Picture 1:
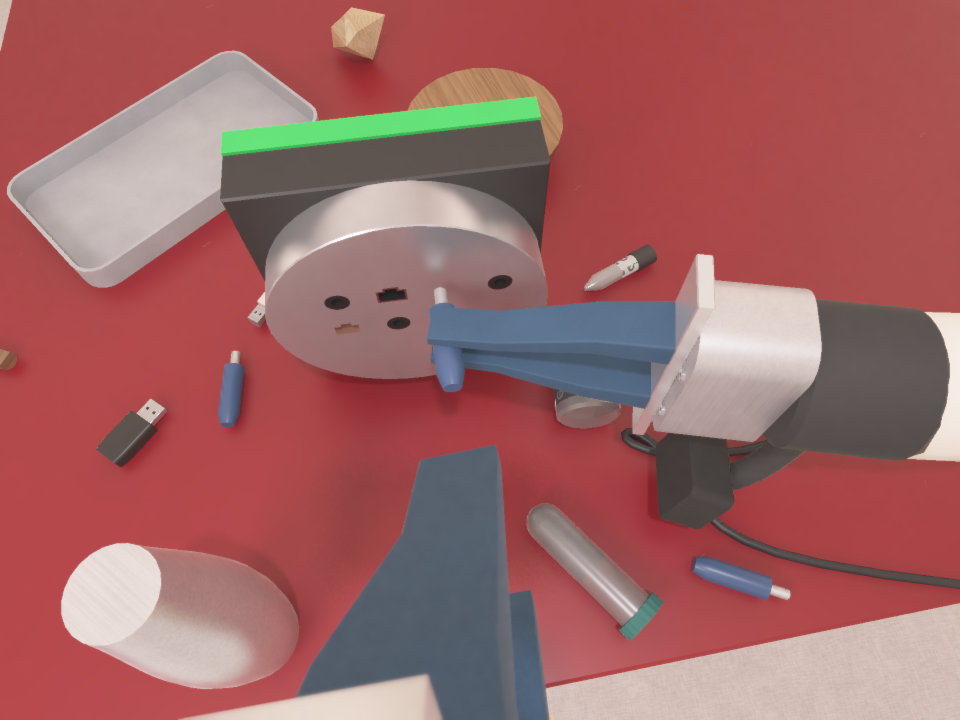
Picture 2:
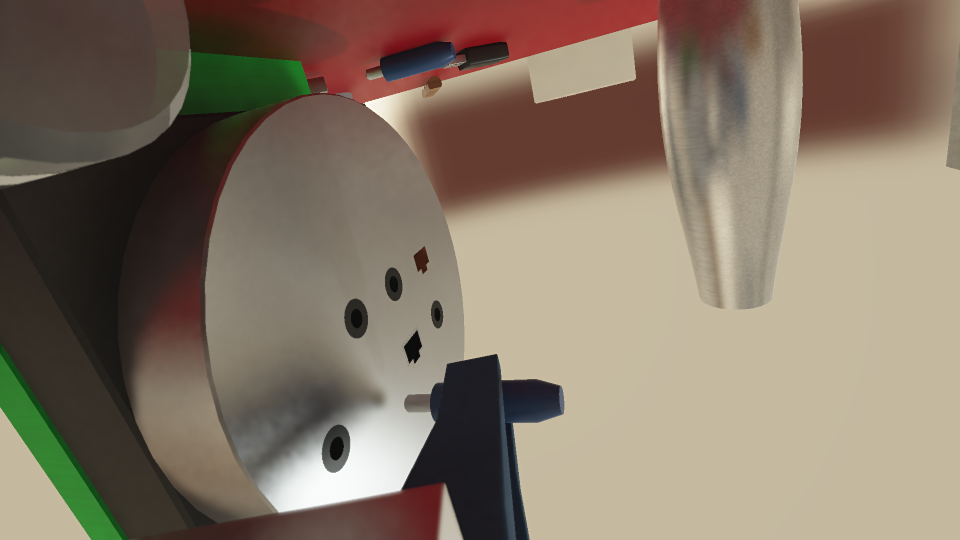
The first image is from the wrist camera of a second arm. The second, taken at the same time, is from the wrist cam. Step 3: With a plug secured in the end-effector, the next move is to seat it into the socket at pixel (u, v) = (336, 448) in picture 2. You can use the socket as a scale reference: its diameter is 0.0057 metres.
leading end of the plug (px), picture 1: (439, 289)
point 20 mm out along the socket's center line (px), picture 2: (405, 449)
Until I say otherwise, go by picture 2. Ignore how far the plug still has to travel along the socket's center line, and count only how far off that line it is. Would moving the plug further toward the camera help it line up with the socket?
Yes
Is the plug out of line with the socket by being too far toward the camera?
No
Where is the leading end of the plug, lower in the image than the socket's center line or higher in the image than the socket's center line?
higher
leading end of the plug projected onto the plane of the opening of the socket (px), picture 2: (392, 403)
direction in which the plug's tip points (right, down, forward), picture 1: [-0.14, -0.88, 0.46]
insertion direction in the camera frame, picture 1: [-0.14, -0.88, 0.46]
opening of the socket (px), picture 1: (500, 282)
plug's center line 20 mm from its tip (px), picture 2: (465, 402)
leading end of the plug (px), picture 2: (406, 403)
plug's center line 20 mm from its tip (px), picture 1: (444, 327)
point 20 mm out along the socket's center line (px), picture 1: (506, 318)
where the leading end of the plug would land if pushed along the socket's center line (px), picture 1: (438, 280)
